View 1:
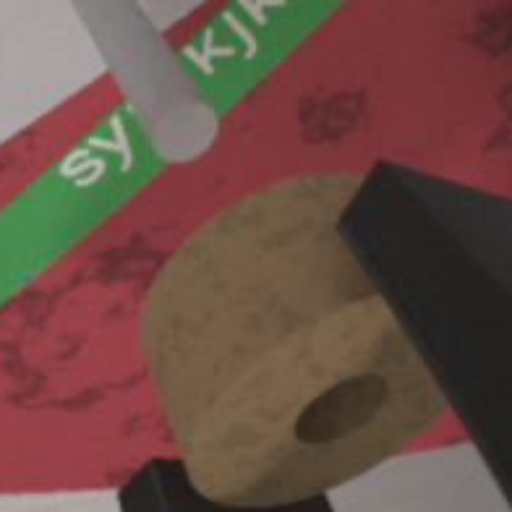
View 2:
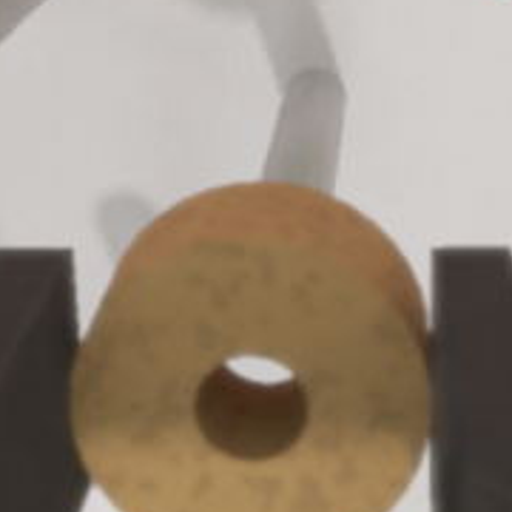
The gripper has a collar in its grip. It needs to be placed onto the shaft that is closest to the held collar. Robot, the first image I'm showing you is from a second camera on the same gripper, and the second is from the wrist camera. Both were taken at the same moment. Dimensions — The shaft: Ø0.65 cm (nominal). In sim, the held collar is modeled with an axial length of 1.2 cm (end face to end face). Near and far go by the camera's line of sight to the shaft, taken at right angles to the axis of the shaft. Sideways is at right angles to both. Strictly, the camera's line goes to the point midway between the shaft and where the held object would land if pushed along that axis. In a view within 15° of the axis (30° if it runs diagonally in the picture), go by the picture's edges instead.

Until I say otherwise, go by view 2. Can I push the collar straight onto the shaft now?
Yes. It's lined up and straight, so slide it straight on.

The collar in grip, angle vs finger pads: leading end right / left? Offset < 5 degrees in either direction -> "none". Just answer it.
none
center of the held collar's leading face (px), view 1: [276, 289]
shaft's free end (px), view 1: [185, 132]
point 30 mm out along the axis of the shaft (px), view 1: [327, 383]
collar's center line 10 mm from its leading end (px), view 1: [331, 390]
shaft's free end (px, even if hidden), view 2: [287, 233]
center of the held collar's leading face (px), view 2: [266, 334]
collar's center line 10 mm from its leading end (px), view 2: [253, 397]
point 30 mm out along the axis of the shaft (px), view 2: [254, 393]
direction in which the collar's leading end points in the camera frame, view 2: [-0.01, -0.35, 0.94]
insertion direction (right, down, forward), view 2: [-0.01, -0.35, 0.94]
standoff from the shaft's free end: 21 mm
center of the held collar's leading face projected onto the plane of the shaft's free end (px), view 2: [287, 233]
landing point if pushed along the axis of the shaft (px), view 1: [185, 132]
